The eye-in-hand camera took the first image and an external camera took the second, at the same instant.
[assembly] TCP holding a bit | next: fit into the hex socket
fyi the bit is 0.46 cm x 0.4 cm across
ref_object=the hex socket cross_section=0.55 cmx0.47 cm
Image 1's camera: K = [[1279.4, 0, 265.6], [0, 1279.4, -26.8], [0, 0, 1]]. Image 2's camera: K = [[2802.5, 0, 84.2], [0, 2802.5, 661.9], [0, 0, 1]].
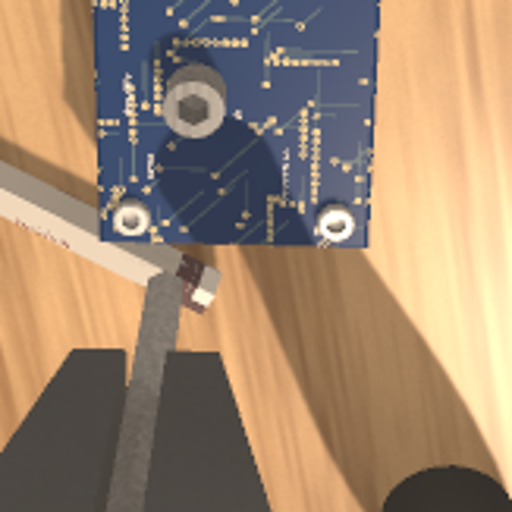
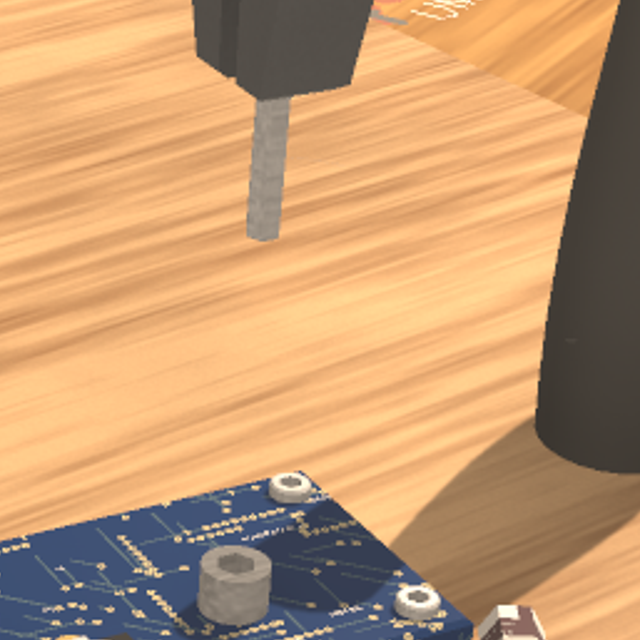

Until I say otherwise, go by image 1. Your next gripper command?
It's lined up and straight, so guide it straight in.
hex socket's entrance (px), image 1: (193, 109)
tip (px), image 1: (165, 286)
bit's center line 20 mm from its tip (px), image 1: (148, 398)
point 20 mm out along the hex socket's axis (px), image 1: (183, 174)
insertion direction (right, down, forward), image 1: [0.02, -0.34, 0.94]
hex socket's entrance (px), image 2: (236, 563)
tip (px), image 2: (262, 234)
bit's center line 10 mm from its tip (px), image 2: (268, 157)
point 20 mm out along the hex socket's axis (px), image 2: (247, 429)
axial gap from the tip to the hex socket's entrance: 46.9 mm
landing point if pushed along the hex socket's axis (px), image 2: (235, 564)
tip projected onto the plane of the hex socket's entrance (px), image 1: (193, 109)
